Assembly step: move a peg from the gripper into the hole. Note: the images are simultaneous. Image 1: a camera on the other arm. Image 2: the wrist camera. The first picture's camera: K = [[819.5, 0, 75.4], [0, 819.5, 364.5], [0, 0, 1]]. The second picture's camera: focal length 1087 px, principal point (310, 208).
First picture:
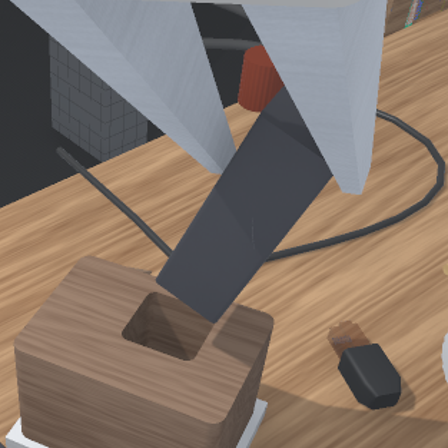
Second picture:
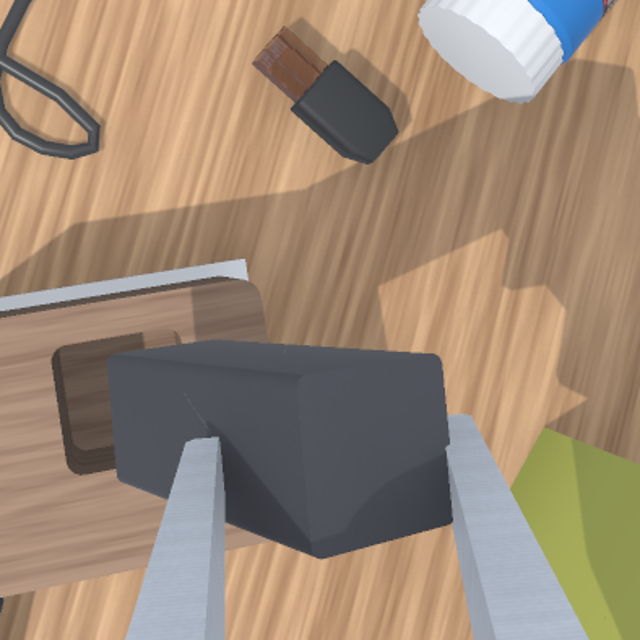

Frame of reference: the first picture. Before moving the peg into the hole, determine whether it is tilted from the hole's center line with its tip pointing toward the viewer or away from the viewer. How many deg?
away, 8°
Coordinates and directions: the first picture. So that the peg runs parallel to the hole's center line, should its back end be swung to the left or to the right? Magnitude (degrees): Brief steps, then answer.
Tip at (200, 281)
50 mm back along its center line: (280, 169)
If it were straight, that would be at (219, 139)
The difference has a component of 63.3 px to the right
At about 3.84 px/mm, that's 63.3 / 3.84 = 16.5 mm
Its back end leans asin(16.5 / 50) = 19° that way, so its tip points to the left
Final answer: left, 19°
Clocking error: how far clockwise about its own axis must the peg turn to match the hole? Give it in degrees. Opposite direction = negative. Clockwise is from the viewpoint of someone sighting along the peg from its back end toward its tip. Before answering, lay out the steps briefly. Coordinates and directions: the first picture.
Across its tip, its midline runs from (170, 260) to (230, 303)
Matched to the hole, that would run from (169, 261) to (231, 301)
So it's rolled about 4° clockwise
Final answer: -4
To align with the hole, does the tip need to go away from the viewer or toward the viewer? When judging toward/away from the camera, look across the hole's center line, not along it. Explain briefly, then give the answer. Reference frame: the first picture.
Tip at (200, 281), hole at (170, 325)
Gap along the axis ≈ 22.7 mm
Pushed straight in, it lands at (193, 333)
Its miss has a component of 5.6 px toward the viewer
Scale that way ≈ 2.09 px/mm
Offset = 5.6 / 2.09 = 2.7 mm
Final answer: away
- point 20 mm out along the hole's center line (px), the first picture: (175, 279)
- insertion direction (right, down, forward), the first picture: [0.01, 0.68, 0.73]
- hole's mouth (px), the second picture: (124, 401)
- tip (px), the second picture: (171, 409)
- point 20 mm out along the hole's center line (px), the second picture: (125, 414)
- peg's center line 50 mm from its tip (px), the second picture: (311, 438)
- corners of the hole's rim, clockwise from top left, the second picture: (49, 347), (179, 325), (198, 453), (68, 478)
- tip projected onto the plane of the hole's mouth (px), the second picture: (165, 394)
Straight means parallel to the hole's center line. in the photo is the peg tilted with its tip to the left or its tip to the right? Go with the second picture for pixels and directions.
left
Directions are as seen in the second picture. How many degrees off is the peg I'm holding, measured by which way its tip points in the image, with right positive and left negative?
-21°
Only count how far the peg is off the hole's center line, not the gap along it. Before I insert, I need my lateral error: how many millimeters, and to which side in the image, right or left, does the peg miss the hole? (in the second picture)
8.3 mm, right
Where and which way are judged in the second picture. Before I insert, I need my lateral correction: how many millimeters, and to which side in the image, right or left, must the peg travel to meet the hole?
8.3 mm, left
